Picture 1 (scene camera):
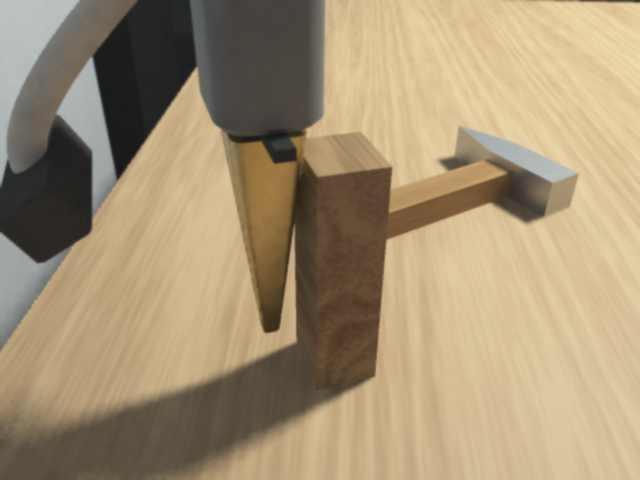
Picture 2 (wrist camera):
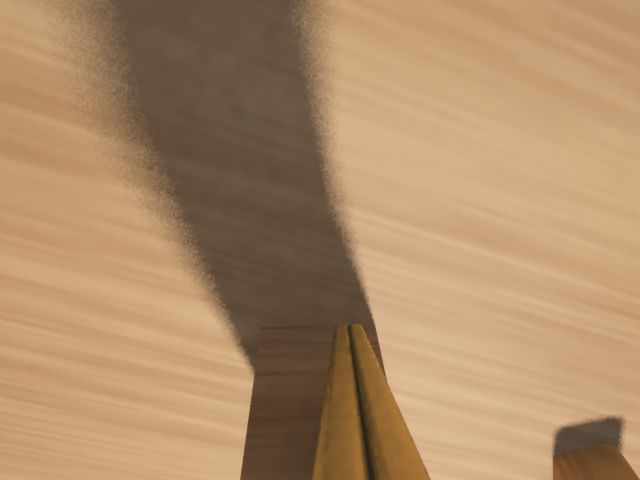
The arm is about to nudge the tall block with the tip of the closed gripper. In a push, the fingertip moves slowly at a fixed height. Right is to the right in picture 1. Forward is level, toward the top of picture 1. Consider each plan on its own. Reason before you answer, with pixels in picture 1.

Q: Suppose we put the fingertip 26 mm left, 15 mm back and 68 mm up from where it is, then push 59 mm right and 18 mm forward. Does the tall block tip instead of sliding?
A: Center of mass: (337, 267)
Path: (205, 238) to (335, 218)
The push is 92 mm up, and the edge of the base is 17 mm past the center of mass.
Tipping takes table friction over about 0.2, and most tables have more.
Answer: Yes

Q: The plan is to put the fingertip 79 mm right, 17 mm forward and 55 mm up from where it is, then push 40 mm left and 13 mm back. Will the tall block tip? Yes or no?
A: Center of mass: (337, 267)
Path: (424, 226) to (346, 239)
The push is 79 mm up, and the edge of the base is 17 mm past the center of mass.
Tipping takes table friction over about 0.2, and most tables have more.
Answer: Yes
